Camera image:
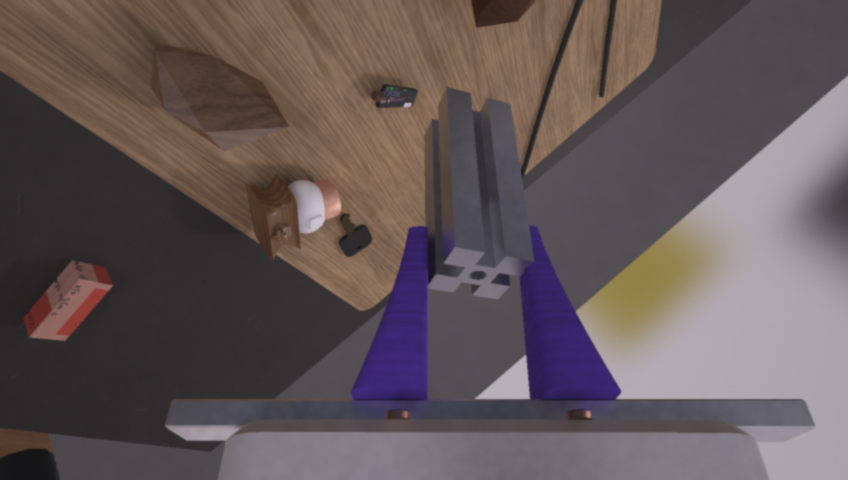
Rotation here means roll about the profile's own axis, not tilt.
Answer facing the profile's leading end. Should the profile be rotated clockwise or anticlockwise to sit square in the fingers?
clockwise
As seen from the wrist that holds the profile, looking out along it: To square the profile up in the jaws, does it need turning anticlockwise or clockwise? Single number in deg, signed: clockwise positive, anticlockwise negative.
-20
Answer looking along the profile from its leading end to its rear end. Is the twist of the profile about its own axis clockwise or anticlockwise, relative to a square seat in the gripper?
anticlockwise
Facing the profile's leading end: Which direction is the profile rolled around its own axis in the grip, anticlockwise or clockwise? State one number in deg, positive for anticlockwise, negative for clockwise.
+20
